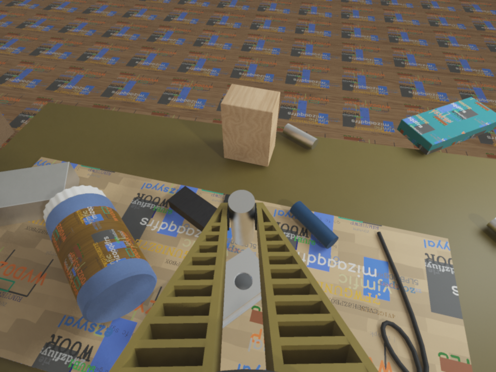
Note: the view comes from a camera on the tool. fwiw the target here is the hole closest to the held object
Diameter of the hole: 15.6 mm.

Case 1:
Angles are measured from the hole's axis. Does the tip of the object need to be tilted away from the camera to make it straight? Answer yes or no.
no
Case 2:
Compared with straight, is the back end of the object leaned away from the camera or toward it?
Toward the camera
